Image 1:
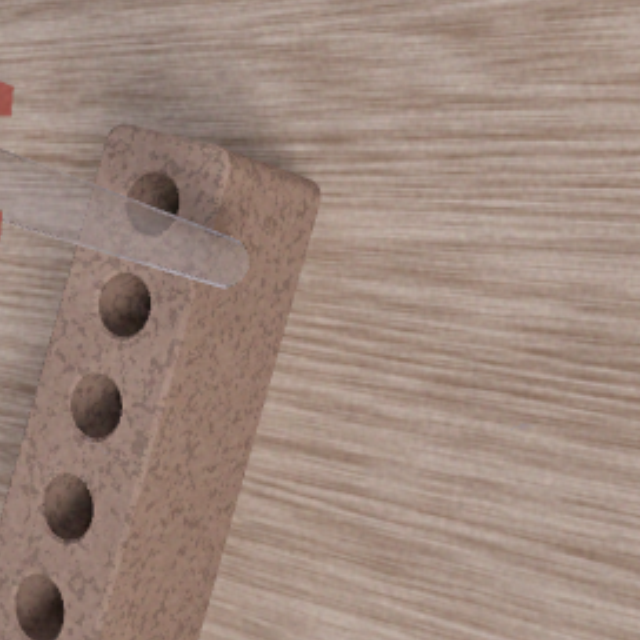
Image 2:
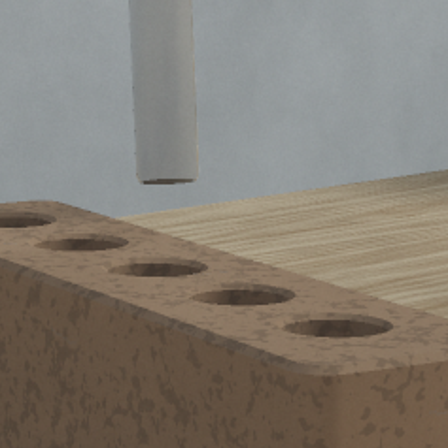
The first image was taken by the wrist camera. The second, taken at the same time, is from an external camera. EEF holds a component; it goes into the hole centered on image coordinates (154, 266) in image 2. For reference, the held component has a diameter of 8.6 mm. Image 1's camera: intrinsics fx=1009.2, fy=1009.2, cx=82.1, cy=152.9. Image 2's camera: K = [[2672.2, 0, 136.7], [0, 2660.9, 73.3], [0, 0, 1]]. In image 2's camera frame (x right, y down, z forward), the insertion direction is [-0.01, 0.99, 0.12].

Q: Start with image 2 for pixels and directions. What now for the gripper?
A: Tilt the component's tail end 3° to the right and 3° toward the viewer, pivoting on its tip. Move the component 1.6 mm to the left and 39.1 mm toward the viewer. Then push it straight in.
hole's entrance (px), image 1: x=93, y=405
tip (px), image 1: x=228, y=263
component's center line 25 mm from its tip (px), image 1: x=146, y=235
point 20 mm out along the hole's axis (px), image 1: x=23, y=407
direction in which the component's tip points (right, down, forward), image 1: [0.59, 0.25, 0.77]
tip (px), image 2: x=167, y=181
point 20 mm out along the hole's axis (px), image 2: x=155, y=104
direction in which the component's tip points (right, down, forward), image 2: [0.04, 1.00, 0.06]
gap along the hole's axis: 4.4 mm
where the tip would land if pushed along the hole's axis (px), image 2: x=167, y=213
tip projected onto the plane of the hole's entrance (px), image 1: x=240, y=265

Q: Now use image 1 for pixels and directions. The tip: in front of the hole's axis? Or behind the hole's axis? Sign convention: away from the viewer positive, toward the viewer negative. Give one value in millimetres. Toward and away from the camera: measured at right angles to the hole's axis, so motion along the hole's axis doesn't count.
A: -29.4

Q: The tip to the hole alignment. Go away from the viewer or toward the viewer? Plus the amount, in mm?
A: 29.4 mm away
